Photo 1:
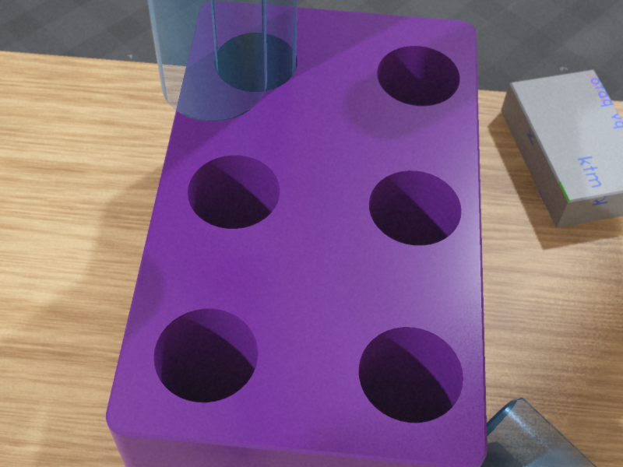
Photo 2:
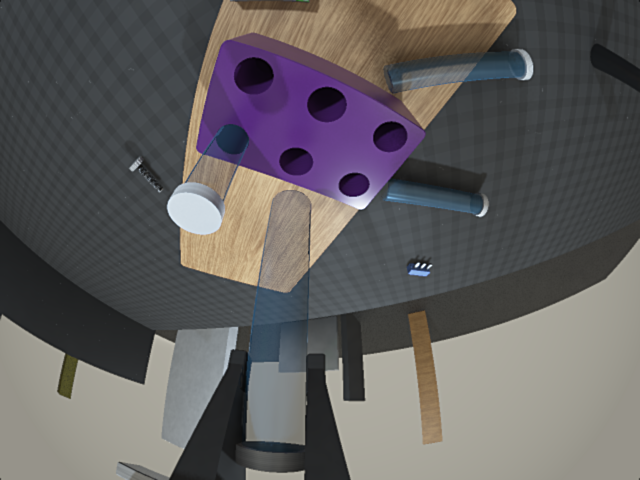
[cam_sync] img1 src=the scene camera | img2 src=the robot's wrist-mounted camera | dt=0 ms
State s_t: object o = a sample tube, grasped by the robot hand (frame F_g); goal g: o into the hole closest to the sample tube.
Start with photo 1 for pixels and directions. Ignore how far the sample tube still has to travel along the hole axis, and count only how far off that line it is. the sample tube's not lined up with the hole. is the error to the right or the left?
to the left
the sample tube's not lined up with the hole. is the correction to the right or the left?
to the right
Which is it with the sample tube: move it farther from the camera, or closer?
Move it farther from the camera, 1 mm.
